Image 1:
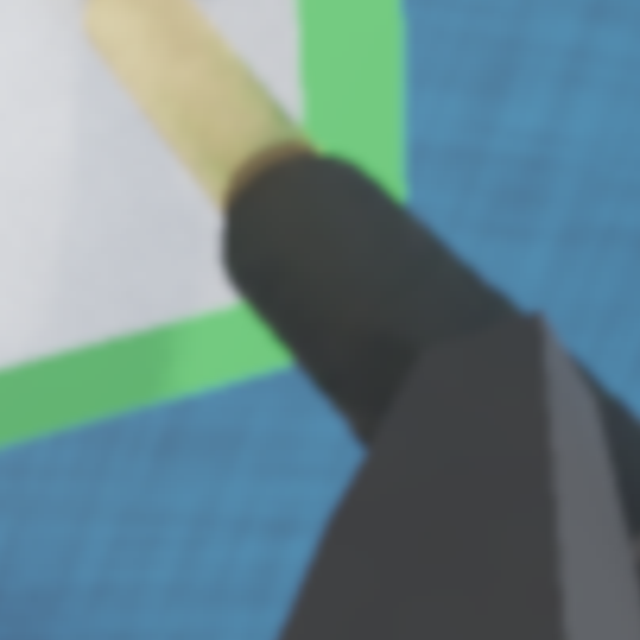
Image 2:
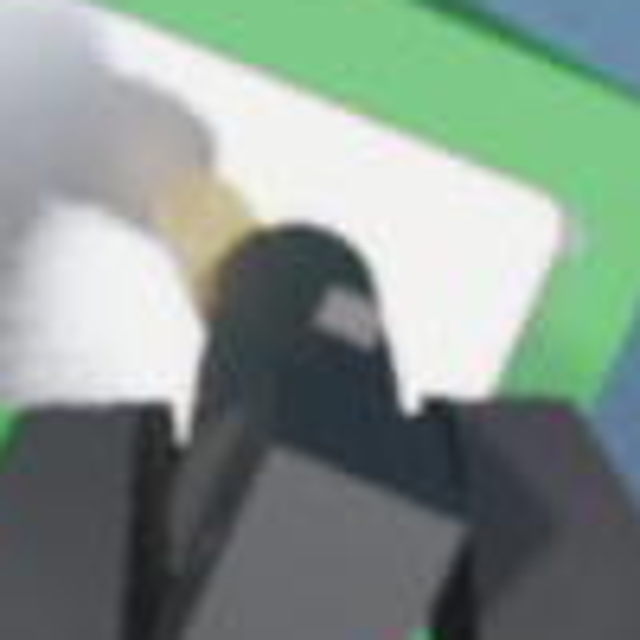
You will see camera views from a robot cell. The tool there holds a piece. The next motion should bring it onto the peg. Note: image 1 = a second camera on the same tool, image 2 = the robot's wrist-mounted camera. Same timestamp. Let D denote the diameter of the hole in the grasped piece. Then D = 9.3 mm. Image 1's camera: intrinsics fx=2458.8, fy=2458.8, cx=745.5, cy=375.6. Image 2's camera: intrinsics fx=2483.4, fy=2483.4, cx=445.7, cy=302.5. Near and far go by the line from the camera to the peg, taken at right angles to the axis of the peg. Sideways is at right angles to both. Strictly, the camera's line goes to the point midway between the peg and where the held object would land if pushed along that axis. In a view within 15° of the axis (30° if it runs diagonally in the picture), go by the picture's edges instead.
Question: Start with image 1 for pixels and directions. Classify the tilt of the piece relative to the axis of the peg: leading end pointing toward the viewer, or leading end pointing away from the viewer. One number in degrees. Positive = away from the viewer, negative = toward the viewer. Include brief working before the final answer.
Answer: If it were straight, the piece would be seen about 39° from end-on
It's seen about 31° from end-on
Its back end leans 39 - 31 = 8° toward the viewer, so its leading end points away from the viewer
Answer: 8
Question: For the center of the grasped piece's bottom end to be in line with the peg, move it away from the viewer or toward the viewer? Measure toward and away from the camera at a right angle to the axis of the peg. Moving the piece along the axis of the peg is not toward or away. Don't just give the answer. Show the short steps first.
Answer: Image 1: leading end at x=304, y=235, peg at x=278, y=193
Image 2: leading end at x=296, y=302, peg at x=246, y=300
Let g be the gap along the axis, d the offset away from image 1's camera, and s the offset to the right in image 1
s ≈ -0.4 mm
In image 1 it looks 3.4 mm out along the axis: 0.62 g + 0.78 d = 3.4
In image 2 it looks 3.1 mm across the axis (right is positive): 0.93 d + 0.38 s = 3.1
Solving: g = 1.1 mm, d = 3.5 mm
Answer: Toward
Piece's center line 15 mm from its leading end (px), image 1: x=386, y=320
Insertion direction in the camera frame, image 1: [-0.52, -0.54, 0.66]
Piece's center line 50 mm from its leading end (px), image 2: x=298, y=487
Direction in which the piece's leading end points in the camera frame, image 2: [-0.06, -0.21, 0.98]
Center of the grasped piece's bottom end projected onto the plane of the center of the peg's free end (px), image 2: x=293, y=299
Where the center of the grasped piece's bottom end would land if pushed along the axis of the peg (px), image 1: x=298, y=227
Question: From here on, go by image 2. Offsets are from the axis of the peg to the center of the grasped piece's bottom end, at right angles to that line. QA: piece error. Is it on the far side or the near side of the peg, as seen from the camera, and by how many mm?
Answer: Far side, 1.8 mm
